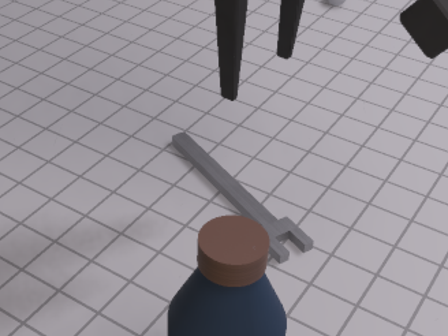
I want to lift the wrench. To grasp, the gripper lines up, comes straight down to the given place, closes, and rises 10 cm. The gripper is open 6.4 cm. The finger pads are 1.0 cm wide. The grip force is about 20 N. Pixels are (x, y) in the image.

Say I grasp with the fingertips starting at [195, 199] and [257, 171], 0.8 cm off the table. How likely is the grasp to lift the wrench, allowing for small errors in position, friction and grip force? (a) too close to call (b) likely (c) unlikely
a
